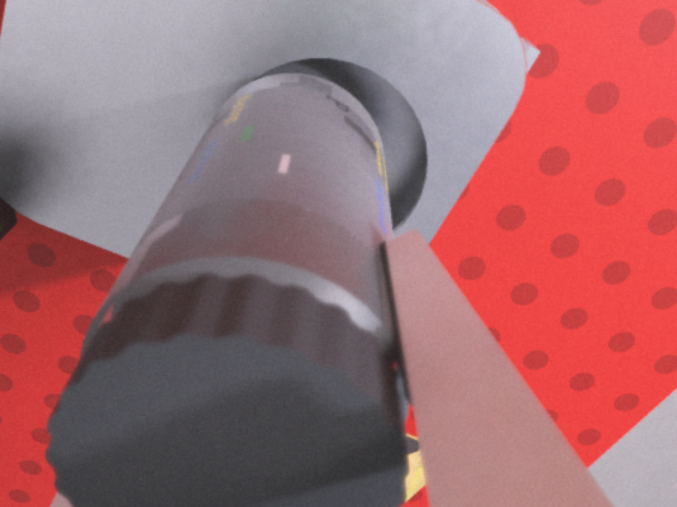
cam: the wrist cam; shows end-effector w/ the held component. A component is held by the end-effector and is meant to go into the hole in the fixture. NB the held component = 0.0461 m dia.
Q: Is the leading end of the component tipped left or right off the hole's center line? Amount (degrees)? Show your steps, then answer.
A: Leading end at [295, 161]
50 mm back along its center line: [275, 256]
If it were straight, that would be at [277, 259]
The difference has a component of 2.1 px left
At about 5.17 px/mm, that's 2.1 / 5.17 = 0.4 mm
Its rear end leans asin(0.4 / 50) = 0° that way
=> 0°
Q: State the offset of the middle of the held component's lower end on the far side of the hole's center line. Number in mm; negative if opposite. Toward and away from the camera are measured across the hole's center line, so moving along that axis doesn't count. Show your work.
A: Leading end at [295, 161], hole at [321, 167]
Gap along the axis ≈ 0.4 mm
Pushed straight in, it lands at [295, 160]
Its miss has a component of 2.8 px towards the camera
Scale that way ≈ 3.59 px/mm
Offset = 2.8 / 3.59 = 0.8 mm
=> -0.8
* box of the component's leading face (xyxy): [215, 79, 375, 233]
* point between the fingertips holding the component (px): [262, 310]
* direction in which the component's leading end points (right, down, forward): [0.03, -0.53, 0.84]
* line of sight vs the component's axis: 22°
